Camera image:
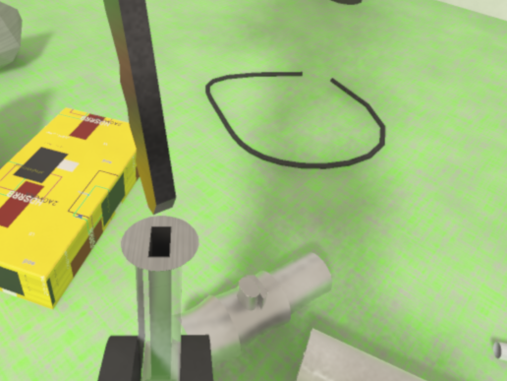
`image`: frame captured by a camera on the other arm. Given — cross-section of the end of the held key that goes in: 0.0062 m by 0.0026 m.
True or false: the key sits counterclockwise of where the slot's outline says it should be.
True.
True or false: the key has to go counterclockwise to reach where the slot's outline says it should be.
False.
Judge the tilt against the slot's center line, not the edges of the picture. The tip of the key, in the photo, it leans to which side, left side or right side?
right
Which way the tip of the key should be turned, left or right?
It should be turned to the left.
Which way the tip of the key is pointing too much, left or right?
It points too much to the right.
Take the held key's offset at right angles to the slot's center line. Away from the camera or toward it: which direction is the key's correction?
Away from the camera.
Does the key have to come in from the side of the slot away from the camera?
No
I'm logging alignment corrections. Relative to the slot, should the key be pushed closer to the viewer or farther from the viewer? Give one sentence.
It should be pushed farther from the viewer.
